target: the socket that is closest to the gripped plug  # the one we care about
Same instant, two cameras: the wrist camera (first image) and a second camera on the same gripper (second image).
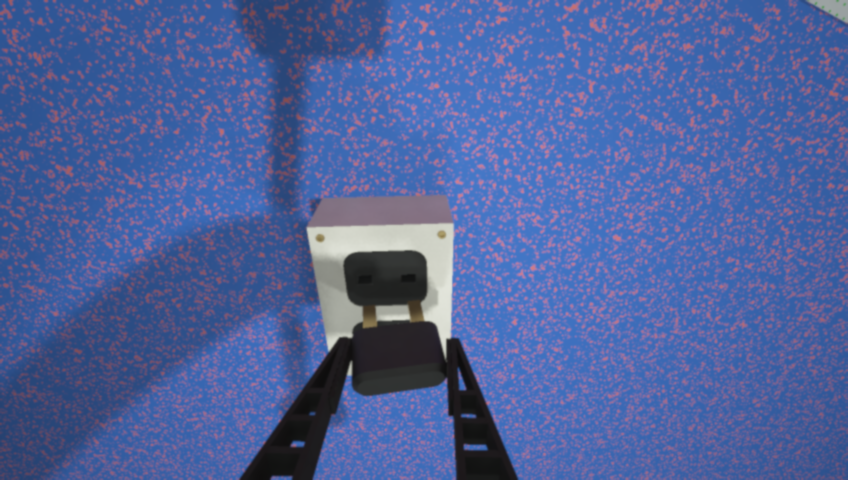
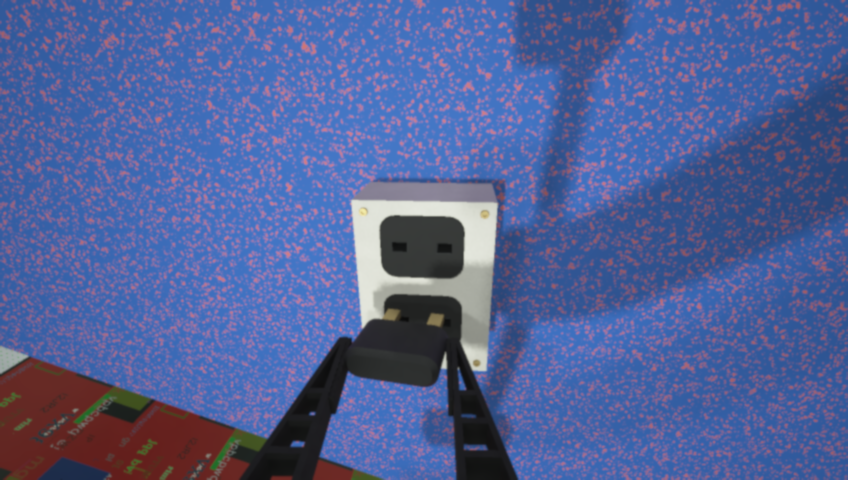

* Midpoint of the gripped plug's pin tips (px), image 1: [391, 305]
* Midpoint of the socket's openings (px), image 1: [386, 279]
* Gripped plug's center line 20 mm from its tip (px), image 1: [395, 335]
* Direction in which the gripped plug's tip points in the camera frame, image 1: [-0.16, -0.54, 0.83]
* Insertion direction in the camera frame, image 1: [-0.04, -0.47, 0.88]
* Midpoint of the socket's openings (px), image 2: [422, 322]
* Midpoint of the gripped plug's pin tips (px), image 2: [415, 314]
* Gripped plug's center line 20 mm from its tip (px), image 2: [405, 335]
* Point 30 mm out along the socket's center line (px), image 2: [416, 360]
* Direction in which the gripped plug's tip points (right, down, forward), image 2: [0.21, -0.29, 0.93]
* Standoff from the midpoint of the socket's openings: 8.3 mm
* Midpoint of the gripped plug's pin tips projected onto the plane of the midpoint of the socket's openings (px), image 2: [417, 305]
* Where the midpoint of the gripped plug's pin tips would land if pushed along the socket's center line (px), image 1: [392, 295]
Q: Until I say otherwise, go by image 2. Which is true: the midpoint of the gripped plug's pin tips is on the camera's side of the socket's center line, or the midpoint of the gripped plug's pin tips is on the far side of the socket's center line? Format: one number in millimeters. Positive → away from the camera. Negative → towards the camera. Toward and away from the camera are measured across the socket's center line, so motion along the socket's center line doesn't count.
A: -9.3
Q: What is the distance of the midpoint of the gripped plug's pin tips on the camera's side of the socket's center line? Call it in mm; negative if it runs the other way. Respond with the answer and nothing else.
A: +9.3
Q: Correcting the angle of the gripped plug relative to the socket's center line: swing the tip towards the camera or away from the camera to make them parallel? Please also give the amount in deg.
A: 4 deg towards
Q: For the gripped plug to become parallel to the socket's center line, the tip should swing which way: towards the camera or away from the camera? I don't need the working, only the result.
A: Towards
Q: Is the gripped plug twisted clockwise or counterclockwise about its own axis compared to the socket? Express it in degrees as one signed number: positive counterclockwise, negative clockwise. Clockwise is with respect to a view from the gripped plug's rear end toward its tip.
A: 0
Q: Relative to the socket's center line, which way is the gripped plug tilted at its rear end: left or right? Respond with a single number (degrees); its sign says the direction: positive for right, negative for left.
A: -8
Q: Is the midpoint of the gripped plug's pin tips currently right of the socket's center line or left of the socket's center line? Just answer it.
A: Left
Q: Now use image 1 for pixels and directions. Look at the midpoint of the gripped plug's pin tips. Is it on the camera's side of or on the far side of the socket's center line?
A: Far side
